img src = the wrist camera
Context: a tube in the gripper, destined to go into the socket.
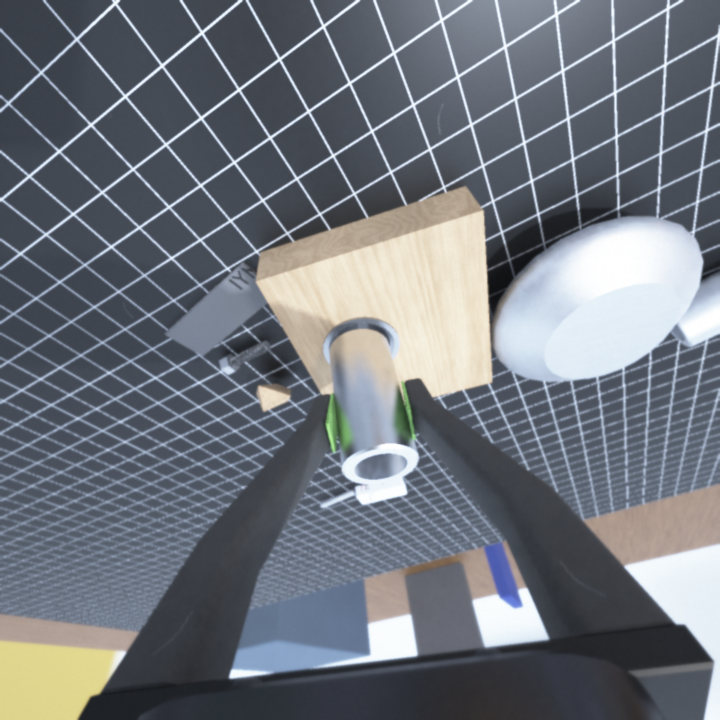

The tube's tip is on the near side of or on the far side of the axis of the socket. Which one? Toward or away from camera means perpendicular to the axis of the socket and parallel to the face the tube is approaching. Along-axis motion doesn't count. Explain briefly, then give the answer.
Tip at (359, 351), socket at (361, 348)
Gap along the axis ≈ 6.7 mm
Pushed straight in, it lands at (358, 341)
Its miss has a component of 6.9 px to the near side
Scale that way ≈ 1.47 px/mm
Offset = 6.9 / 1.47 = 4.7 mm
=> near side
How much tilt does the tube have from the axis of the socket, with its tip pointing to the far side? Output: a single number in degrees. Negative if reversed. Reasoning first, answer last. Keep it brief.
Tip at (359, 351)
50 mm back along its center line: (376, 443)
If it were straight, that would be at (372, 442)
The difference has a component of 2.0 px to the far side
At about 1.4 px/mm, that's 2.0 / 1.4 = 1.4 mm
Its back end leans asin(1.4 / 50) = 2° that way, so its tip points to the near side
=> -2
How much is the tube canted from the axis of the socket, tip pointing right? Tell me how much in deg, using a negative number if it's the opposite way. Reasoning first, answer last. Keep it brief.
Tip at (359, 351)
50 mm back along its center line: (376, 443)
If it were straight, that would be at (372, 442)
The difference has a component of 4.3 px right
At about 2.6 px/mm, that's 4.3 / 2.6 = 1.7 mm
Its back end leans asin(1.7 / 50) = 2° that way, so its tip points left
=> -2
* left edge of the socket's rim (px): (332, 352)
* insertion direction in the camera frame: [-0.10, -0.71, 0.70]
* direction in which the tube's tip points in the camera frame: [-0.13, -0.73, 0.67]
